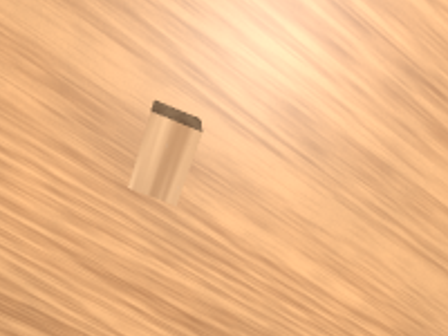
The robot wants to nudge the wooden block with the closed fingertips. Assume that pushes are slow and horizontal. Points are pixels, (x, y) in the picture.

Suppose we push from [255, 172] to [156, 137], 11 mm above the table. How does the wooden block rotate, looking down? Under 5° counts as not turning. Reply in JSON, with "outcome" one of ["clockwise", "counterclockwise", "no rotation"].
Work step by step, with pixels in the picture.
In the picture, it goes mostly left.
The center of mass is at [165, 152].
The push's line passes above the center of mass.
Pushing left, above the center of mass, turns it counterclockwise.
Answer: {"outcome": "counterclockwise"}
